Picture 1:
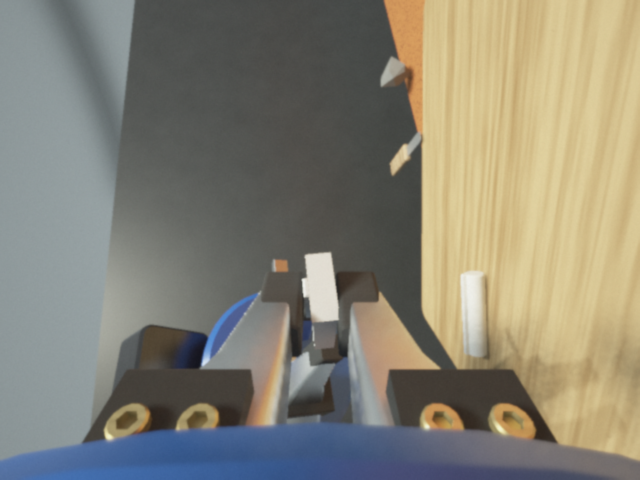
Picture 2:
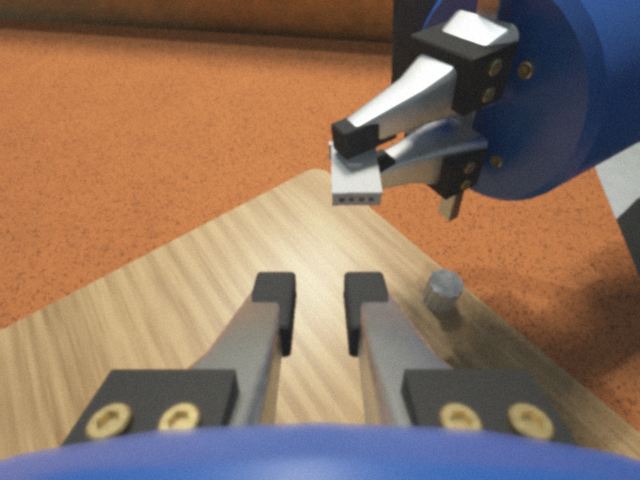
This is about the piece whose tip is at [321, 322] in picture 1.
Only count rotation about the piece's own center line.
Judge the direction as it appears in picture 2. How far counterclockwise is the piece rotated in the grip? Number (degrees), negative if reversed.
-6

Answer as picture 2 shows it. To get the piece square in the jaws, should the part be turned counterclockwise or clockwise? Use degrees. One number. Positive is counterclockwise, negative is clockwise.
6

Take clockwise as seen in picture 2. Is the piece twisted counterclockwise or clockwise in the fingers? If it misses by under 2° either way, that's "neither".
Clockwise

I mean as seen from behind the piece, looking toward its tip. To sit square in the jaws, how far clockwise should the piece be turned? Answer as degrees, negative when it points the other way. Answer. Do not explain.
6

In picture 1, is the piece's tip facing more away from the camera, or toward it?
Away
